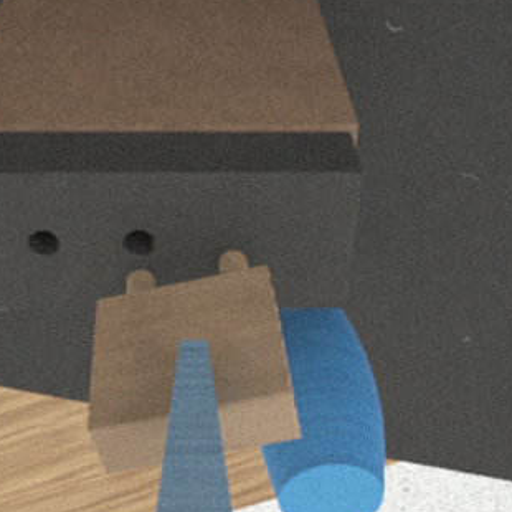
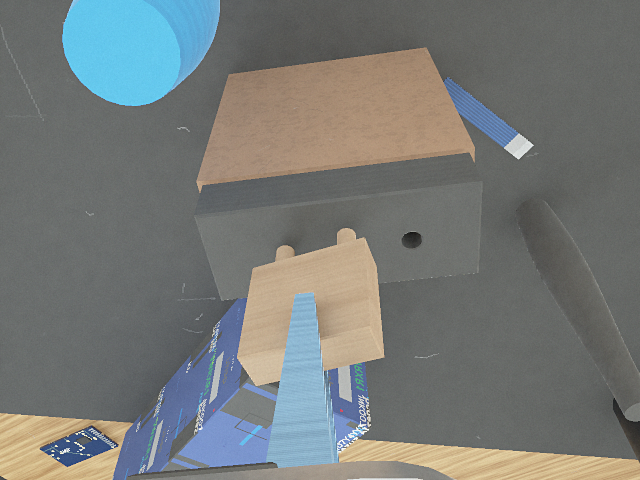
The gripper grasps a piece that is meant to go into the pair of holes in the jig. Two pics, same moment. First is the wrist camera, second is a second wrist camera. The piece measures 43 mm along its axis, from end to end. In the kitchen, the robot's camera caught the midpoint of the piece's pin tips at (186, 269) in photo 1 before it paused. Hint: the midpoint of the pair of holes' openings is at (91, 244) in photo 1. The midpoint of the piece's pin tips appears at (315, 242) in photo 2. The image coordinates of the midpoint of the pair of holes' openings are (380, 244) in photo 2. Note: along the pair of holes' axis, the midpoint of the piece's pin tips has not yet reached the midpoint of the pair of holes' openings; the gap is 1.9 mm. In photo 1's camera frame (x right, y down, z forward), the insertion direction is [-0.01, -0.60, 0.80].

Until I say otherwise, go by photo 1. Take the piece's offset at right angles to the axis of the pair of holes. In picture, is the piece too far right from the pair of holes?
Yes

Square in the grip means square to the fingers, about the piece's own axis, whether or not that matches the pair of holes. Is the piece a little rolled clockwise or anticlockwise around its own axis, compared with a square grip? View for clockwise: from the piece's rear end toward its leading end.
anticlockwise

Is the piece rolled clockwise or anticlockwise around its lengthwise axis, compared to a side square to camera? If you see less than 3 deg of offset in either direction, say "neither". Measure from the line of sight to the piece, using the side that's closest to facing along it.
anticlockwise

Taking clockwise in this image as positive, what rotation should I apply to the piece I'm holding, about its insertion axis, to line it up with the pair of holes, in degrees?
+13°

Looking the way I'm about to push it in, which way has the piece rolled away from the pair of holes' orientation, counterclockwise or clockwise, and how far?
Counterclockwise, 13°.

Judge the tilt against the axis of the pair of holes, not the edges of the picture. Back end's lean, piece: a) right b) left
a

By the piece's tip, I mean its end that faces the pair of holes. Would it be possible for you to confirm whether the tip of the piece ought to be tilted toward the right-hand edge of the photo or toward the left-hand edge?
It ought to be tilted toward the right-hand edge.

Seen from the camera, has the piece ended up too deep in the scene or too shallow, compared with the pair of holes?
Too deep

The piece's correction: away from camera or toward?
Toward the camera.
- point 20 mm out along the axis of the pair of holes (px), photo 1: (80, 311)
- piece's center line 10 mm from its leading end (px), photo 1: (188, 301)
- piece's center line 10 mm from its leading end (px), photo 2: (314, 265)
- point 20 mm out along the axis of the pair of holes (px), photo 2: (387, 291)
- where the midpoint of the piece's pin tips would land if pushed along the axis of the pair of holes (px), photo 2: (315, 238)
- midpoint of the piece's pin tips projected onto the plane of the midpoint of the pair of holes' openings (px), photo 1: (186, 263)

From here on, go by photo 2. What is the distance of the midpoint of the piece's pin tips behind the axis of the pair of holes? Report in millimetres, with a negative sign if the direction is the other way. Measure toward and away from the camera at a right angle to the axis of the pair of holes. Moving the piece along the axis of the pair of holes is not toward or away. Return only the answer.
-4.1

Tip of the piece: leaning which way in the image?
Right

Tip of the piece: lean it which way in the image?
Left

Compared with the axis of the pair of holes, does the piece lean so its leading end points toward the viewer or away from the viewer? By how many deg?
0 deg

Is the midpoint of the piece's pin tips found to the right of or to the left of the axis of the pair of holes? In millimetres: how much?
18.4 mm left
